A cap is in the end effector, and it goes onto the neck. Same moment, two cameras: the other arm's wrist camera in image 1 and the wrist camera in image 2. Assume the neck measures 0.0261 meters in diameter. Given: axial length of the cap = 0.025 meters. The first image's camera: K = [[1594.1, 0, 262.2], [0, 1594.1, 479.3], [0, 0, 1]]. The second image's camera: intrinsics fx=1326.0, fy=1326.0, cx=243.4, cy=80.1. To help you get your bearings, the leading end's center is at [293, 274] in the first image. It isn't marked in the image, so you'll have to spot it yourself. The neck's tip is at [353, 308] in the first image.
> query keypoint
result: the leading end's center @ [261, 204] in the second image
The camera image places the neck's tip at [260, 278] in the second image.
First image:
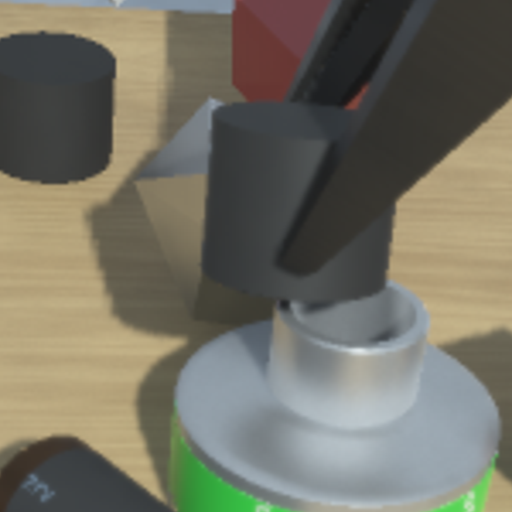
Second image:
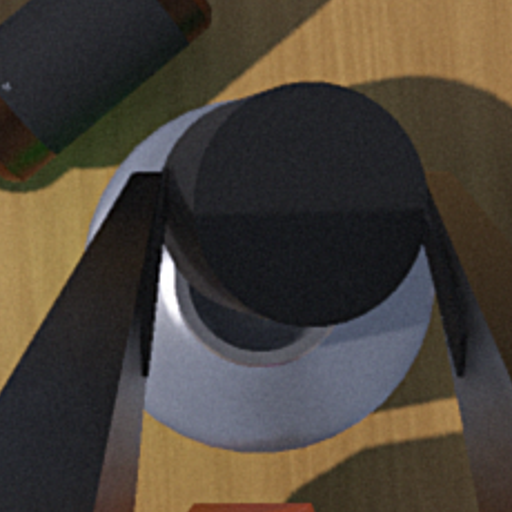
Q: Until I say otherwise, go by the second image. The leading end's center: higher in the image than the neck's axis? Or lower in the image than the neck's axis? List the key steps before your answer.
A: Leading end at [261, 204], neck at [260, 278]
Gap along the axis ≈ 5.6 mm
Pushed straight on, it lands at [261, 204]
Its miss has a component of 73.6 px up in the image
Scale that way ≈ 6.83 px/mm
Offset = 73.6 / 6.83 = 10.8 mm
Answer: Higher
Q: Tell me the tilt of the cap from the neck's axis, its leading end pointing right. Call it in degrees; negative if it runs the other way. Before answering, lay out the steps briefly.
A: Leading end at [261, 204]
20 mm back along its center line: [301, 203]
If it were straight, that would be at [263, 202]
The difference has a component of 38.1 px right
At about 7.76 px/mm, that's 38.1 / 7.76 = 4.9 mm
Its tail end leans asin(4.9 / 20) = 14° that way, so its leading end points left
Answer: -14
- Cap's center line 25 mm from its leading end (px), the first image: [308, 122]
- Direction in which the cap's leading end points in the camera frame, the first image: [-0.09, 0.91, 0.39]
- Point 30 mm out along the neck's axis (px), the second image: [263, 288]
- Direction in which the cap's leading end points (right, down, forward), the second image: [-0.25, 0.09, 0.96]
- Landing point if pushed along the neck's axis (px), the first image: [289, 304]
